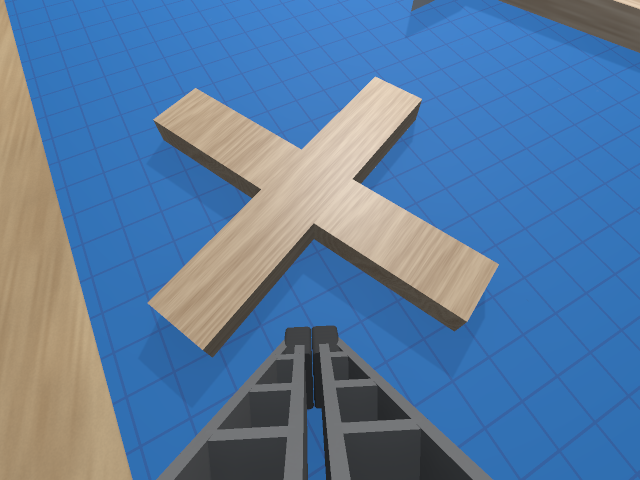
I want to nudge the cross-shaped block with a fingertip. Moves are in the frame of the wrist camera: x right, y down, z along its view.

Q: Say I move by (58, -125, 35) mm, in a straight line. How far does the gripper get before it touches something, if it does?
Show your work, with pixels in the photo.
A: Path of the gripper's tip: (312, 351) to (437, 59)
Height above the table: 8 mm to 37 mm
After 40 mm, a finger hits the cross-shaped block at (375, 262).
Answer: About 40 mm

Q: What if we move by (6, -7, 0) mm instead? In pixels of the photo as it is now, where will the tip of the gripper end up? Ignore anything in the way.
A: (327, 331)
